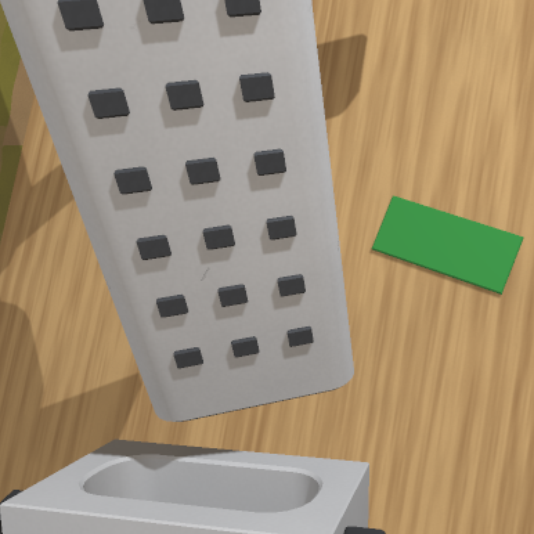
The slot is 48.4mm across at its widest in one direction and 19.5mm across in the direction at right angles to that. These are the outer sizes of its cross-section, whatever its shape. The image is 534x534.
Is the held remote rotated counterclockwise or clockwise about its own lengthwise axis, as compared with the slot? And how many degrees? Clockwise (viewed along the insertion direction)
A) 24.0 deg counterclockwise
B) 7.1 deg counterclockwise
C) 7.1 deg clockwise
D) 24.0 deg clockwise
A

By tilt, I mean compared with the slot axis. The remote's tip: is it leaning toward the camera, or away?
away

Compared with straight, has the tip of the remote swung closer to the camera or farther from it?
farther

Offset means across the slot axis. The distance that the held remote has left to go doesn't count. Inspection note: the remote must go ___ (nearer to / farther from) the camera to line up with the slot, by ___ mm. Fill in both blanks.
Nearer to, 13.2 mm

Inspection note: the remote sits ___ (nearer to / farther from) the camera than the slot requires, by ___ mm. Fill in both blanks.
Farther from, 13.2 mm

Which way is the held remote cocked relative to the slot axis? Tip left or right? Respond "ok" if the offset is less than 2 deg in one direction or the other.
Right

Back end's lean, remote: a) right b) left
b
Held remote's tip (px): (258, 388)
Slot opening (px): (202, 480)
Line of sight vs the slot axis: 66.0 deg
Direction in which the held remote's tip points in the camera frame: [0.05, 0.82, 0.57]
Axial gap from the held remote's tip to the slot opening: 15.4 mm
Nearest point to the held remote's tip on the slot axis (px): (199, 409)
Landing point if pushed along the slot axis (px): (259, 452)
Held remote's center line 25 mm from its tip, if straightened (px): (256, 279)
